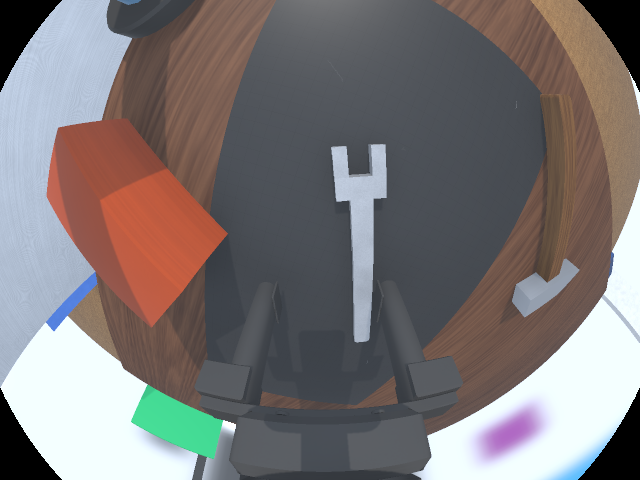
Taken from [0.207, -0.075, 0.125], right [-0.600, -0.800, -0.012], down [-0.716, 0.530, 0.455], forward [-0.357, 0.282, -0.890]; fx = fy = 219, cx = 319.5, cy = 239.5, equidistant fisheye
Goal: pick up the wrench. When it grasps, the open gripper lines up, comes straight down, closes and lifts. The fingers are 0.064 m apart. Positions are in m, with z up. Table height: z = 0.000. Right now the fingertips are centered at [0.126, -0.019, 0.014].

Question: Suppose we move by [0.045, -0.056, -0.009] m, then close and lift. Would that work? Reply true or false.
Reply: true
